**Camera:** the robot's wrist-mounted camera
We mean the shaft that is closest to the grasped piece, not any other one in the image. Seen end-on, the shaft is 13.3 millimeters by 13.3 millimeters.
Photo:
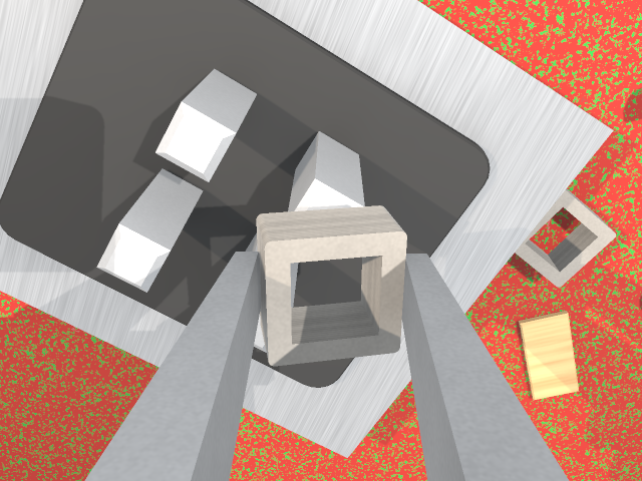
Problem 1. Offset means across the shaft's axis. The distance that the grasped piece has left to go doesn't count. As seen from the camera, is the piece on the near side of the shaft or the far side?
far
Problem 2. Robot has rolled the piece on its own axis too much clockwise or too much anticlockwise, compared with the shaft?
anticlockwise
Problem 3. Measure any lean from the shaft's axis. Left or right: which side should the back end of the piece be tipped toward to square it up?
Left
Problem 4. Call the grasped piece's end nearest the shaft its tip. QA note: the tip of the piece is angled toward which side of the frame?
Left
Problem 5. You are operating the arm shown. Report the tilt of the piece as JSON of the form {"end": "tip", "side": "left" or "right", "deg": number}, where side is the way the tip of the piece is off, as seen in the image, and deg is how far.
{"end": "tip", "side": "left", "deg": 12}
